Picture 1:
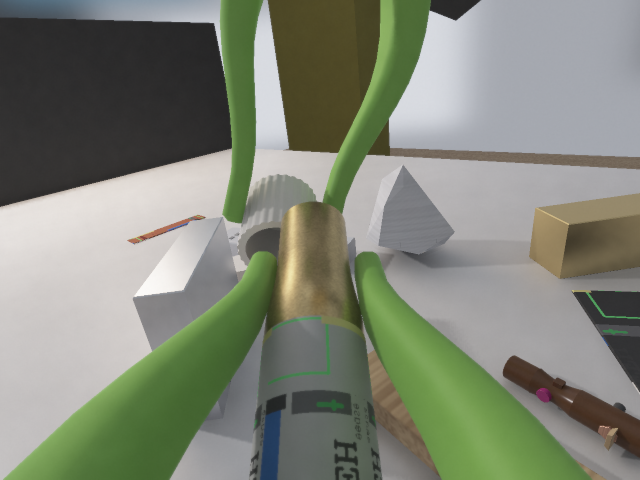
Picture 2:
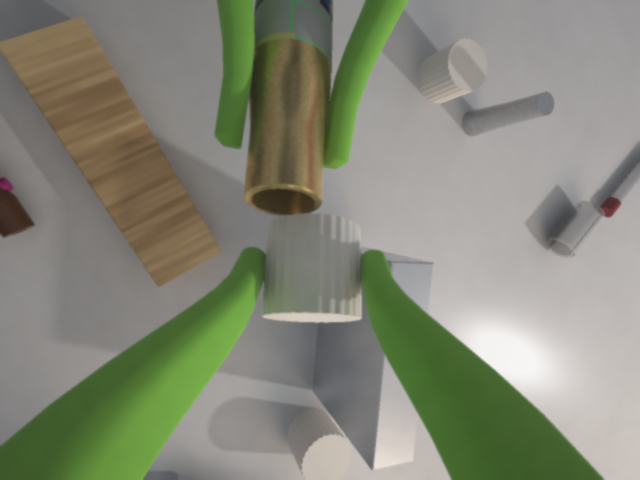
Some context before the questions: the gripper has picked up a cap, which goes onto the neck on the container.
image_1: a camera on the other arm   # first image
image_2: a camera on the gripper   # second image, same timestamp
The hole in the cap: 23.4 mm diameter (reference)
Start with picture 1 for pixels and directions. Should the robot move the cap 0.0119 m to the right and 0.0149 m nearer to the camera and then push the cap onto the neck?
Yes. It's already straight, so go ahead.
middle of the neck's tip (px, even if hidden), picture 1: [313, 225]
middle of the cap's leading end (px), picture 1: [278, 251]
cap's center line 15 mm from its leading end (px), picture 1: [280, 223]
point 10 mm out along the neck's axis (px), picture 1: [313, 206]
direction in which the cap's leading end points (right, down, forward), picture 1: [0.03, 0.70, -0.72]
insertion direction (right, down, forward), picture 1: [0.03, 0.70, -0.72]
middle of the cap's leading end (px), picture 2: [314, 229]
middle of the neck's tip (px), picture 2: [283, 202]
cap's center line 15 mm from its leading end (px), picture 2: [312, 276]
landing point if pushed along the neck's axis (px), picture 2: [314, 224]
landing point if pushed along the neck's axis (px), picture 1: [277, 255]
